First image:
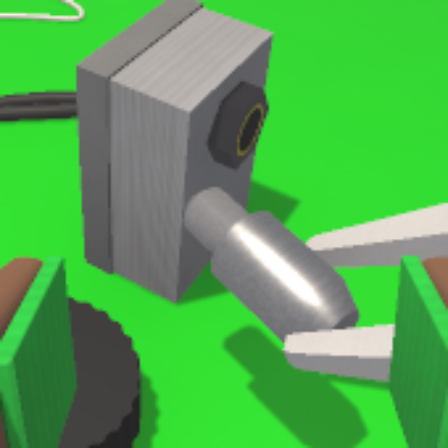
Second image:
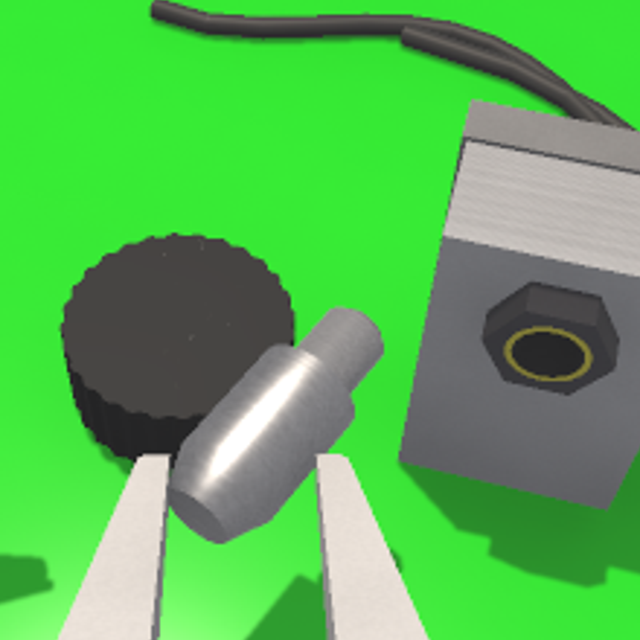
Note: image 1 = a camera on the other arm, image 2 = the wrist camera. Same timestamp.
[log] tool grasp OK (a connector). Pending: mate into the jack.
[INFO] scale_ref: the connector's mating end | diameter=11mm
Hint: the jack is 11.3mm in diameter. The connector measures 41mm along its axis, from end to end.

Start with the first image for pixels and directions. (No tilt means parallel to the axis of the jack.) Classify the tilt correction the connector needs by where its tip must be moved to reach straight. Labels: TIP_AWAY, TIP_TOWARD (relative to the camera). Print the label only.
TIP_TOWARD
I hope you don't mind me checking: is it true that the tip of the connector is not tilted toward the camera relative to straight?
Yes
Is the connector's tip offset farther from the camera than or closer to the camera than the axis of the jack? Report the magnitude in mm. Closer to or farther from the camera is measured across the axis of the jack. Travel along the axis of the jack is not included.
21 mm closer
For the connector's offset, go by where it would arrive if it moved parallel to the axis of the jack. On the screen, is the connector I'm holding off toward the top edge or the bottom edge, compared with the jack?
bottom
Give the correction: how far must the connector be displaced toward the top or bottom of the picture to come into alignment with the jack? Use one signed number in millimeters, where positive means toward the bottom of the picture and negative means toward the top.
-20 mm
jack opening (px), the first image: (249, 130)
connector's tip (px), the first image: (199, 204)
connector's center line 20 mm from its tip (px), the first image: (262, 263)
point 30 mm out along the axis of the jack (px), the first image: (365, 177)
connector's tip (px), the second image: (360, 327)
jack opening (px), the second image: (547, 355)
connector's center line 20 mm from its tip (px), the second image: (285, 414)
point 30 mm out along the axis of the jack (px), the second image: (519, 520)
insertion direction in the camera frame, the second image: [0.26, -0.80, 0.54]
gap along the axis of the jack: 3 mm
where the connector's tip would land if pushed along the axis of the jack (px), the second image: (364, 313)
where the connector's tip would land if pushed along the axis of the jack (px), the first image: (187, 198)
